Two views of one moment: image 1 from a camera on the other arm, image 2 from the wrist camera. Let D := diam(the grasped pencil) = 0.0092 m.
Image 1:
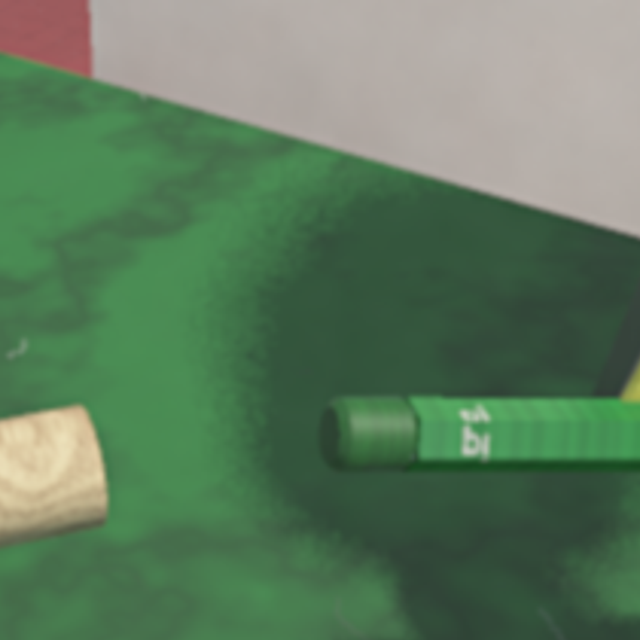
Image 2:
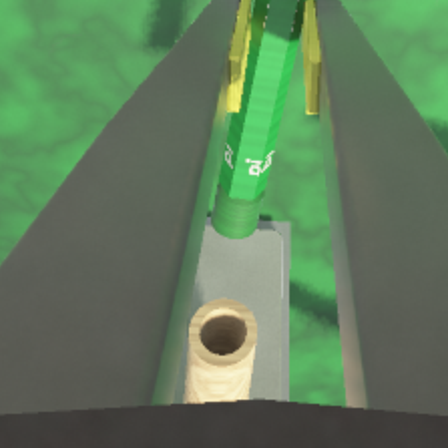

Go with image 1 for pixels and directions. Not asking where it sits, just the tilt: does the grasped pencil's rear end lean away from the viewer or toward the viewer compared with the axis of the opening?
away
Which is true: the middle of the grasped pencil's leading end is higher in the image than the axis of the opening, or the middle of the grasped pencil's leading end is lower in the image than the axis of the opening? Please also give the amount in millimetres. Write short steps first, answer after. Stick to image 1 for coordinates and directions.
Leading end at (329, 435), opening at (90, 466)
Gap along the axis ≈ 29.9 mm
Pushed straight in, it lands at (91, 483)
Its miss has a component of 16.0 px toward the bottom of the picture
Scale that way ≈ 8.46 px/mm
Offset = 16.0 / 8.46 = 1.9 mm
So: lower, 1.9 mm
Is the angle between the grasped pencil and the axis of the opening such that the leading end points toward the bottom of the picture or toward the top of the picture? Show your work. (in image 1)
Leading end at (329, 435)
30 mm back along its center line: (557, 436)
If it were straight, that would be at (558, 389)
The difference has a component of 46.0 px toward the bottom of the picture
At about 8.03 px/mm, that's 46.0 / 8.03 = 5.7 mm
Its rear end leans asin(5.7 / 30) = 11° that way, so its leading end points toward the top of the picture
So: up
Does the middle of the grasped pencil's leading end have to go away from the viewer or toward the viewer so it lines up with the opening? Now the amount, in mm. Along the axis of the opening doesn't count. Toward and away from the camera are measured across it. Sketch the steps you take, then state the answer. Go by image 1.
Image 1: leading end at (329, 435), opening at (90, 466)
Image 2: leading end at (233, 225), opening at (223, 331)
Let g be the gap along the axis, d the offset away from image 1's camera, and s the offset downward in image 1
s ≈ 1.9 mm
In image 1 it looks 29.1 mm out along the axis: 0.99 g - 0.17 d = 29.1
In image 2 it looks -0.3 mm across the axis (right is positive): -0.78 d + 0.62 s = -0.3
Solving: g = 29.7 mm, d = 1.9 mm
So: toward, 1.9 mm
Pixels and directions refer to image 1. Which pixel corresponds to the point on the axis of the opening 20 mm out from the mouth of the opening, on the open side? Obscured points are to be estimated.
(253, 434)
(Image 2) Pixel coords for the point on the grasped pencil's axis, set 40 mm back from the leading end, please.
(271, 46)
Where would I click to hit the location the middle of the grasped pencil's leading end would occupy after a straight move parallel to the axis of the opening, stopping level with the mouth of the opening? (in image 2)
(223, 318)
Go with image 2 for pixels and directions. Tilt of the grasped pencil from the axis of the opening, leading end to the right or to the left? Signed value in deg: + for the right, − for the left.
-5
